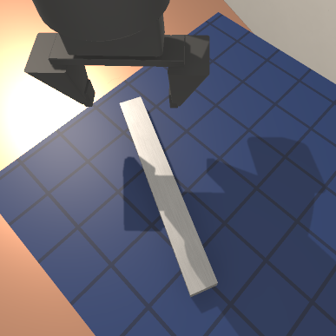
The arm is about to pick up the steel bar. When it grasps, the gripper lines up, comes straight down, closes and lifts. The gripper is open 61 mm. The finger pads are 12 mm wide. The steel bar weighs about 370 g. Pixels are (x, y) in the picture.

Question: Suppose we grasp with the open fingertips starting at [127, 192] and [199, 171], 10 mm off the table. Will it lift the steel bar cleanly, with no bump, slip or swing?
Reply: Yes
